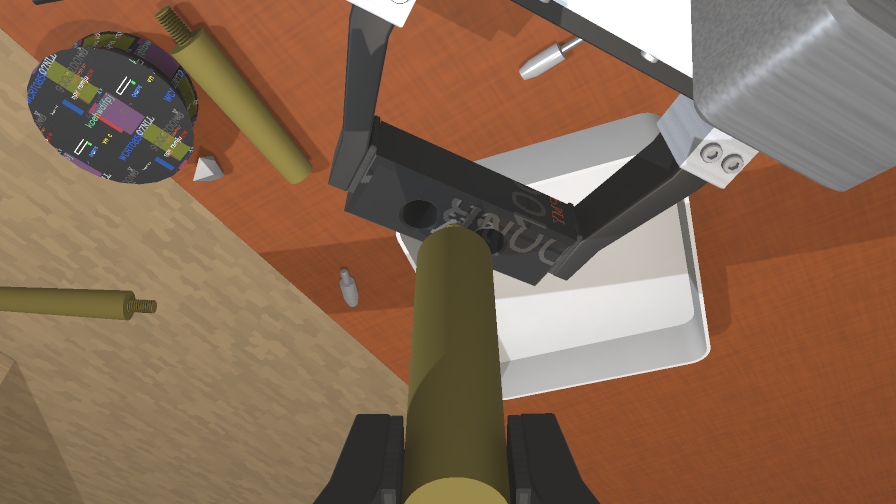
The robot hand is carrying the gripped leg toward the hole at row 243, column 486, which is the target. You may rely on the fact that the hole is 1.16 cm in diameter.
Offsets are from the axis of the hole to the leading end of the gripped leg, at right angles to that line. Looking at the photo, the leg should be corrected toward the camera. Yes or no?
No
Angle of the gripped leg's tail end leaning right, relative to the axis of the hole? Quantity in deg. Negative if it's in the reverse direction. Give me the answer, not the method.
1
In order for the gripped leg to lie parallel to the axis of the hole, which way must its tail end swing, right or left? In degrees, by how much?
Left, 1°
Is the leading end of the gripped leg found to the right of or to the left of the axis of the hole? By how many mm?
Left, 10 mm
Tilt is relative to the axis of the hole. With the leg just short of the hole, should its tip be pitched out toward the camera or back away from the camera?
Out toward the camera
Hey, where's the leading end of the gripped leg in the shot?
[454, 237]
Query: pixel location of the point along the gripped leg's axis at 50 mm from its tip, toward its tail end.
[454, 316]
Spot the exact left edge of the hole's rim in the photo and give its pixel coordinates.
[468, 243]
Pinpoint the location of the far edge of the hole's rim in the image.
[486, 256]
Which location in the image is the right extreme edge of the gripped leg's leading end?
[469, 237]
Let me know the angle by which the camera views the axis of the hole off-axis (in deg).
44°
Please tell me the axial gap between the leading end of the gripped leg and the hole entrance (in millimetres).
2 mm
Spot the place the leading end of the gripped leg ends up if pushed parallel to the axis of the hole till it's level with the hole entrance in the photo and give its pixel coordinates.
[454, 233]
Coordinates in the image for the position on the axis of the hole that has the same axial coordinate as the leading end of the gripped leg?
[487, 247]
